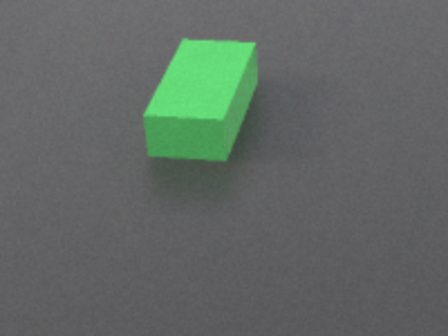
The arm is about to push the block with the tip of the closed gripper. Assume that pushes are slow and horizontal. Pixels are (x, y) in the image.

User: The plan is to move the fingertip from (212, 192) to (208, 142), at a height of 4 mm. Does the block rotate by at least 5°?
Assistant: No
